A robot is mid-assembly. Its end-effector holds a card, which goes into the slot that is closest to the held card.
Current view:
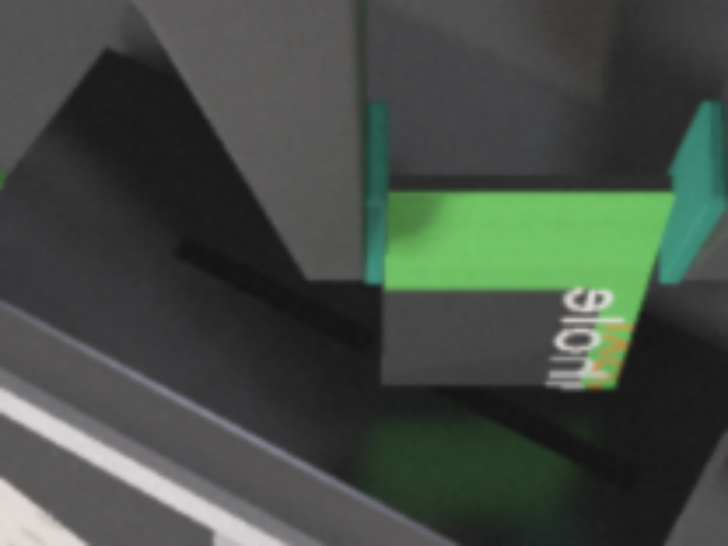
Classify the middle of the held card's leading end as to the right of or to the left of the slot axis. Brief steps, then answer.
Leading end at [497, 377], slot at [530, 426]
Gap along the axis ≈ 4.9 mm
Pushed straight in, it lands at [491, 397]
Its miss has a component of 44.5 px left
Scale that way ≈ 9.38 px/mm
Offset = 44.5 / 9.38 = 4.7 mm
So: left
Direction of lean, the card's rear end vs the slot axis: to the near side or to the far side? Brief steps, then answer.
If it were straight, the card would be seen about 27° from end-on
It's seen about 31° from end-on
Its rear end leans 31 - 27 = 4° to the far side, so its leading end points to the near side
So: far side
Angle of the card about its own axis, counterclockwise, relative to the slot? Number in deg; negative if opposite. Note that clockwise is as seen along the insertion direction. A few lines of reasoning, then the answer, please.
Across its leading end, its midline runs from [381, 377] to [613, 378]
Matched to the slot, that would run from [396, 329] to [601, 427]
So it's rolled about 29° counterclockwise
So: 29
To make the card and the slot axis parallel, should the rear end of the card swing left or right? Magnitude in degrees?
3° right
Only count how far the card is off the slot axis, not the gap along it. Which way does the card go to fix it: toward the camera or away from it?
Toward the camera, 2.0 mm.
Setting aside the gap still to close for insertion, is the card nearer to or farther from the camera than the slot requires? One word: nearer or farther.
farther
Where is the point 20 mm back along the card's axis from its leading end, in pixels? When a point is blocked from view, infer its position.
[515, 266]
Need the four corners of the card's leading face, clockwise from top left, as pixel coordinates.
[382, 368], [612, 369], [613, 387], [381, 385]
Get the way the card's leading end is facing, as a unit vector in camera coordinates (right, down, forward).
[0.03, 0.39, 0.92]
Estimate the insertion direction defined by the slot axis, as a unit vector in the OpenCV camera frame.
[0.01, 0.32, 0.95]
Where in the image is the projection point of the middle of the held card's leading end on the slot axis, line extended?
[536, 406]
